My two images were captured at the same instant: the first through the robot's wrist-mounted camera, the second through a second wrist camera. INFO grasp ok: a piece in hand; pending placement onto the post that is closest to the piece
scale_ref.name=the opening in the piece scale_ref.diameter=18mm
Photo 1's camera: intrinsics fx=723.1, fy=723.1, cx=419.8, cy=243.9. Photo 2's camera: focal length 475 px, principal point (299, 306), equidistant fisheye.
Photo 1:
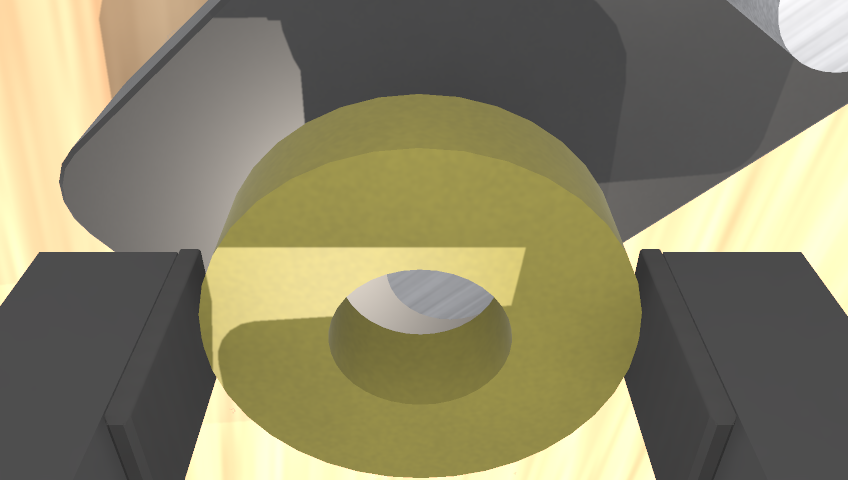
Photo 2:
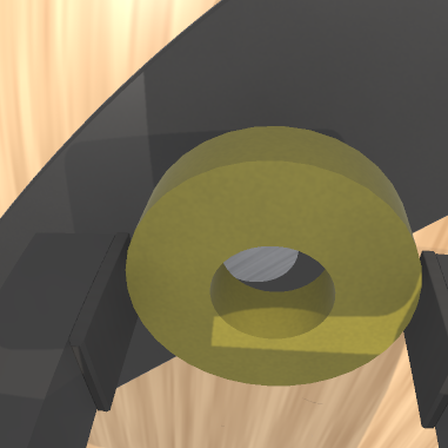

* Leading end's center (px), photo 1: (420, 274)
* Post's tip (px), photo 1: (451, 269)
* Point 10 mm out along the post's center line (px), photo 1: (456, 330)
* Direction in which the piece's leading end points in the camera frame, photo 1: [0.00, -0.58, 0.81]
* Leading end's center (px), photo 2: (275, 250)
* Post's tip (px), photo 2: (253, 248)
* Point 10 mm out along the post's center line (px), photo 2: (248, 290)
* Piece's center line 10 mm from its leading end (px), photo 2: (272, 292)
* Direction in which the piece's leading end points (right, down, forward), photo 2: [0.00, -0.70, 0.72]
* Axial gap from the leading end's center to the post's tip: 0 mm
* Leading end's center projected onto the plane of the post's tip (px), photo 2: (275, 248)
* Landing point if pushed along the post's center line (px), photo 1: (420, 271)

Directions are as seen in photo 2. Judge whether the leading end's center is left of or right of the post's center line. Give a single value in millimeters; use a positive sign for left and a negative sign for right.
-3

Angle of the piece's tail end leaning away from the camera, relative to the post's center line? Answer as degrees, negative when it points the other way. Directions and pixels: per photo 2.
-1

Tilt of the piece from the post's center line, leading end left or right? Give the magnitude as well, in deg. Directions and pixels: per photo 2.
Left, 1°
